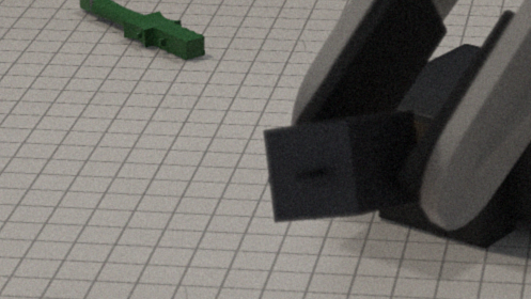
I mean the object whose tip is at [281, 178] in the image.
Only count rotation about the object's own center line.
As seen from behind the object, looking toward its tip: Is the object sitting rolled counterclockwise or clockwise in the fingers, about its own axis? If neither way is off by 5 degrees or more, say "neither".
Clockwise
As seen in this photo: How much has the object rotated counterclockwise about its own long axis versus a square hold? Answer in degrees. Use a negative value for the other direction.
29.9
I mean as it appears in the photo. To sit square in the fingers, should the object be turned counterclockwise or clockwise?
Clockwise
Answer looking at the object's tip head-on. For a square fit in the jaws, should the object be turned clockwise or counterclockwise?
Clockwise
